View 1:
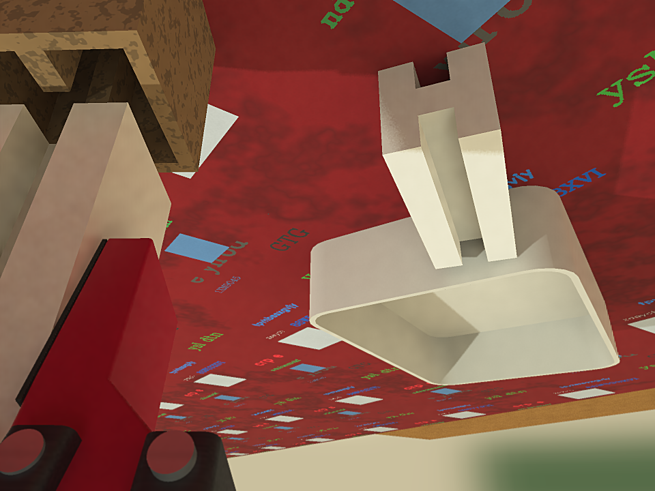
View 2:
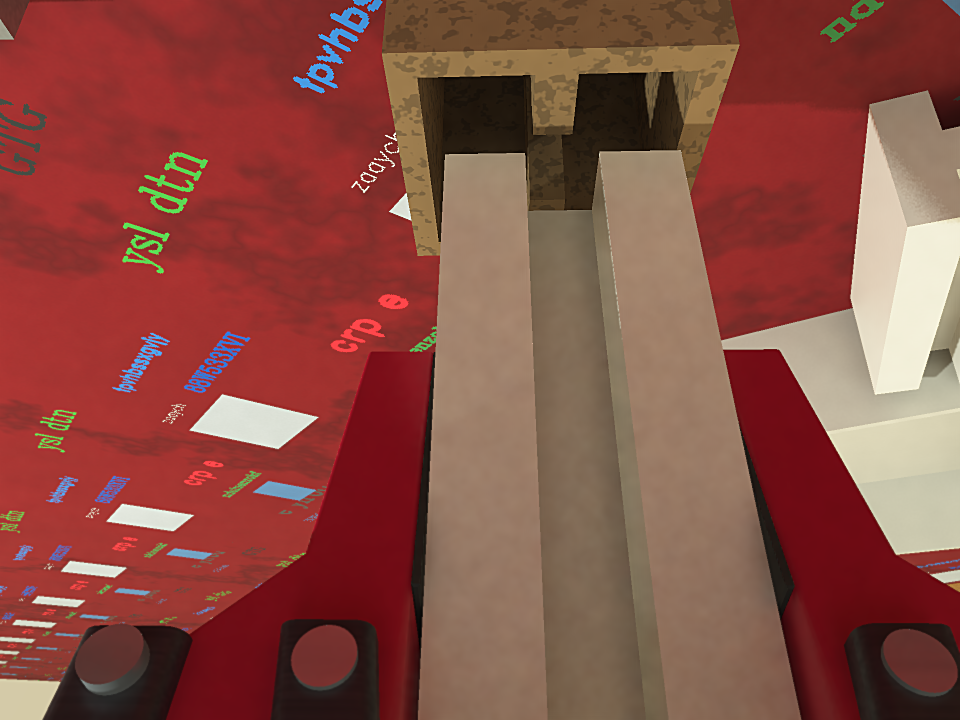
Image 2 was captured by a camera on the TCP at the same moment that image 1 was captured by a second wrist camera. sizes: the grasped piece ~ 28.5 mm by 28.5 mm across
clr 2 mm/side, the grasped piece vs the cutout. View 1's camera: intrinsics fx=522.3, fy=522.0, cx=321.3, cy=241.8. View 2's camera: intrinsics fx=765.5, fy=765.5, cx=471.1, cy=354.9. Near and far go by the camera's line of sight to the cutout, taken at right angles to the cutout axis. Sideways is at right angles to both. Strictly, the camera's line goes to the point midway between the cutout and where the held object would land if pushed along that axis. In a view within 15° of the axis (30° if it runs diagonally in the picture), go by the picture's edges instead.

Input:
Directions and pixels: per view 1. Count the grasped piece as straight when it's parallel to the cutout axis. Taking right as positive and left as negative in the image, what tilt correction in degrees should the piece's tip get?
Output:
-4°

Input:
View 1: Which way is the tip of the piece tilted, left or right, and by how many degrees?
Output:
Right, 4 degrees

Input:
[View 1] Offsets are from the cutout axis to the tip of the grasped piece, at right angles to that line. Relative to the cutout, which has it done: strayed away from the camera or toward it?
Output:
away

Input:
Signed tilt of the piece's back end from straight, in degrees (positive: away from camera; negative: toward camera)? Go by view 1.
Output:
-6°

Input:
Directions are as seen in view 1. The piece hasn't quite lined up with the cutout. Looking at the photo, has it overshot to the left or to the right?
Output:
It has overshot to the right.

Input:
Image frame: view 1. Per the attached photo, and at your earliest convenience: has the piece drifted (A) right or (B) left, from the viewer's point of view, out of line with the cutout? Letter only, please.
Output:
A

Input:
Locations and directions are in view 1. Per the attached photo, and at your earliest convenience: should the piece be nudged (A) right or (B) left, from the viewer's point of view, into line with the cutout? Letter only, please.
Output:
B
